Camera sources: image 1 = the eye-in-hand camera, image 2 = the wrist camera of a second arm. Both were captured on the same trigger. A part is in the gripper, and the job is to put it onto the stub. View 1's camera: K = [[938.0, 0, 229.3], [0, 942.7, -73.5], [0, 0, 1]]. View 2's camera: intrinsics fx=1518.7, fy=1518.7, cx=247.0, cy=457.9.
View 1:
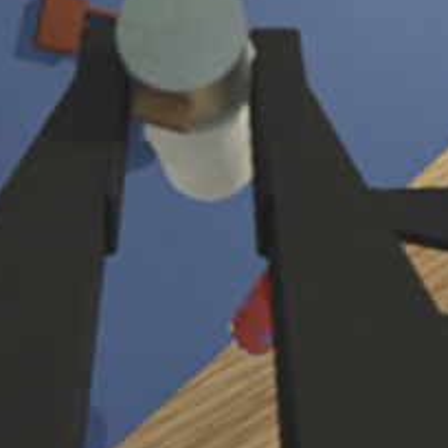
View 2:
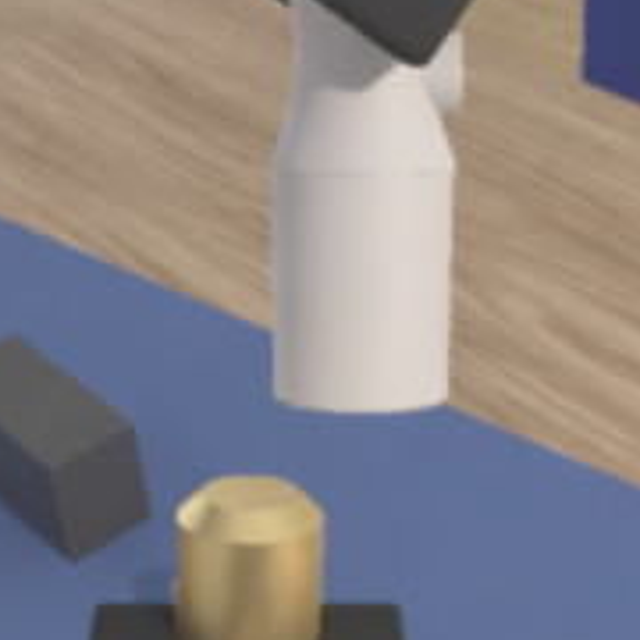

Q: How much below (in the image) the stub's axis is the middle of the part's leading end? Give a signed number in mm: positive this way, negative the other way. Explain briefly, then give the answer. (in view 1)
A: Leading end at (210,151), stub at (340,239)
Gap along the axis ≈ 1.0 mm
Pushed straight on, it lands at (209,152)
Its miss has a component of 85.1 px toward the top of the picture
Scale that way ≈ 6.13 px/mm
Offset = 85.1 / 6.13 = 13.9 mm
Answer: -13.9
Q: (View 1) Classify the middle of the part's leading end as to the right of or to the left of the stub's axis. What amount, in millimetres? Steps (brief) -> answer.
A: Leading end at (210,151), stub at (340,239)
Gap along the axis ≈ 1.0 mm
Pushed straight on, it lands at (209,152)
Its miss has a component of 128.6 px to the left
Scale that way ≈ 5.97 px/mm
Offset = 128.6 / 5.97 = 21.5 mm
Answer: left, 21.5 mm
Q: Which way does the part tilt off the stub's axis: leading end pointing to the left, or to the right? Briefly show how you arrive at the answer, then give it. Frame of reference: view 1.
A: Leading end at (210,151)
50 mm back along its center line: (185,45)
If it were straight, that would be at (231,42)
The difference has a component of 45.7 px to the left
At about 8.22 px/mm, that's 45.7 / 8.22 = 5.6 mm
Its tail end leans asin(5.6 / 50) = 6° that way, so its leading end points to the right
Answer: right
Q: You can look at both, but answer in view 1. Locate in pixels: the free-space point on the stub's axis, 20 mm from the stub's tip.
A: (364,214)
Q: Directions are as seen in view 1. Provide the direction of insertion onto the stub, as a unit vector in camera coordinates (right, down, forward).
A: [-0.07, 0.47, 0.88]
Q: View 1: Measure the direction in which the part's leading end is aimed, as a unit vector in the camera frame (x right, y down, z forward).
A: [0.04, 0.47, 0.88]
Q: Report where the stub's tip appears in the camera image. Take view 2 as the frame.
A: (251,492)
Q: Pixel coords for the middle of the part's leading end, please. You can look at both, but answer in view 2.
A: (359,396)
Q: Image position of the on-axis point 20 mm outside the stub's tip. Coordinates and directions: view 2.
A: (256,245)
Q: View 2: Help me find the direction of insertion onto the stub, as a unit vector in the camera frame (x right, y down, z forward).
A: [-0.02, 0.94, 0.33]
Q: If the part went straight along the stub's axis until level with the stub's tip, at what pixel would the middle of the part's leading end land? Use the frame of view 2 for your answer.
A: (359,406)
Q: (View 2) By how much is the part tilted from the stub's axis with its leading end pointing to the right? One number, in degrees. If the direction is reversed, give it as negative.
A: 2
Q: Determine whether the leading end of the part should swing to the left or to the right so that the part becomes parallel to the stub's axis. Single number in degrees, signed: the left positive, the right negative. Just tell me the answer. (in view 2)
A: 2
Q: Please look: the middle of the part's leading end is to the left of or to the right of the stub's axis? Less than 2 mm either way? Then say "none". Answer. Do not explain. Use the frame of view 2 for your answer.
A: right
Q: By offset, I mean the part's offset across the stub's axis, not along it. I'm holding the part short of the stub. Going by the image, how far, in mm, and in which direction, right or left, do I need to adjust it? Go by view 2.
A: 9.1 mm, left
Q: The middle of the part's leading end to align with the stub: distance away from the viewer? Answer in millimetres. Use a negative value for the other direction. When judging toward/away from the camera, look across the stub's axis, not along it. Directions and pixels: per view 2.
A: -24.0
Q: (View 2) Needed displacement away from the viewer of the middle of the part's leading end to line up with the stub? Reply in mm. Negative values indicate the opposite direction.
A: -24.0
